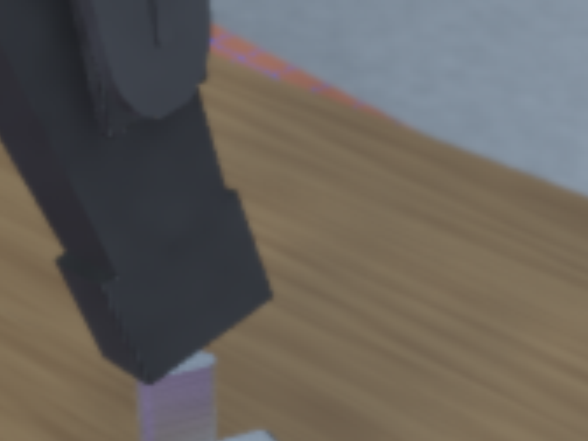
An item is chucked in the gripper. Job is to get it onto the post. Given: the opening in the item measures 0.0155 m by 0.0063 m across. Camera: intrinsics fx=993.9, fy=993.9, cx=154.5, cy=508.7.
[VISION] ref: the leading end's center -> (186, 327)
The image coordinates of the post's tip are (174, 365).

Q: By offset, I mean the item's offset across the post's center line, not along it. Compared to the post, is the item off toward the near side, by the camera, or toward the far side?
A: Toward the near side, 2.8 mm.
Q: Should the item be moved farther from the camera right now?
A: Yes
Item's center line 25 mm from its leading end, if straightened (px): (181, 170)
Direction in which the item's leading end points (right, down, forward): [0.36, 0.69, 0.62]
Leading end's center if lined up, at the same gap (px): (172, 320)
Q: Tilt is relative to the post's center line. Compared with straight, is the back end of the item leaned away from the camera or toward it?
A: Toward the camera
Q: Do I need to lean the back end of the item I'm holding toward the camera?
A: No.
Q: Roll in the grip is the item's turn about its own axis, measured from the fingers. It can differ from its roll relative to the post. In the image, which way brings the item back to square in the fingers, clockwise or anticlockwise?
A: anticlockwise
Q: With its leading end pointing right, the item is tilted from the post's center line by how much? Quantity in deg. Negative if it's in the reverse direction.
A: +18
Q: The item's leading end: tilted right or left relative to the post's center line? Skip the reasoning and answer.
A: Right
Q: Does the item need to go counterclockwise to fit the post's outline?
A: No
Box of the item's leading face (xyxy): [100, 272, 277, 388]
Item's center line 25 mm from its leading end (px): (127, 187)
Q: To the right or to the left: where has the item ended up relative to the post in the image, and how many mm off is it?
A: To the right, 2.2 mm
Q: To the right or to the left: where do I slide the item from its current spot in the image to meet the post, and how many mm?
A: To the left, 2.2 mm
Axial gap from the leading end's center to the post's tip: 8.4 mm
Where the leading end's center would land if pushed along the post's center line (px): (188, 373)
